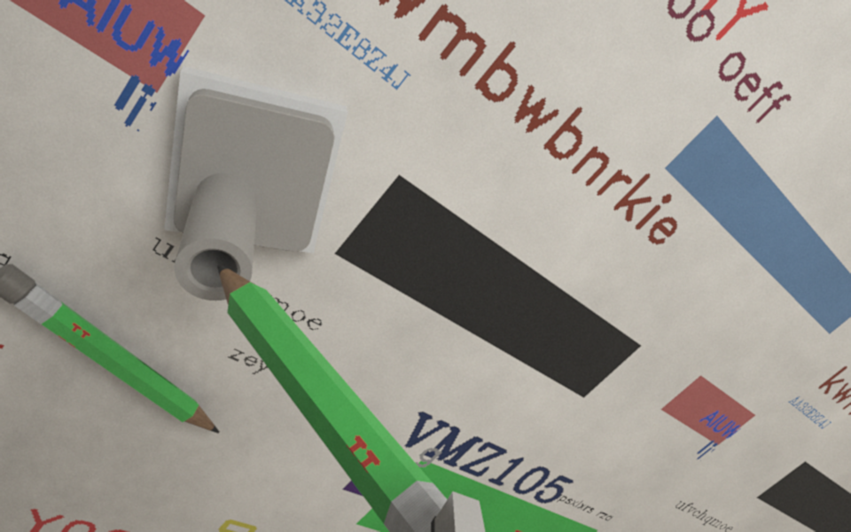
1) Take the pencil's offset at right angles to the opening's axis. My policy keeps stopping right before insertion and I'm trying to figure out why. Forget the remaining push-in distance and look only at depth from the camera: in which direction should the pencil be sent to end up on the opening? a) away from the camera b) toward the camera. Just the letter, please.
a
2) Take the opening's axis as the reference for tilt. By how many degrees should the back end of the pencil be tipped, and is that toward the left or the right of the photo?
26°, toward the left.
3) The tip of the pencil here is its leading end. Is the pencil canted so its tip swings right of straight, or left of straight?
Left
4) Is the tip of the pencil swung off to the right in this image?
No.
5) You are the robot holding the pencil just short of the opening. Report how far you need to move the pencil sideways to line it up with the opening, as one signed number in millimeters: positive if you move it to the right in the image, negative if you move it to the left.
-1.1 mm
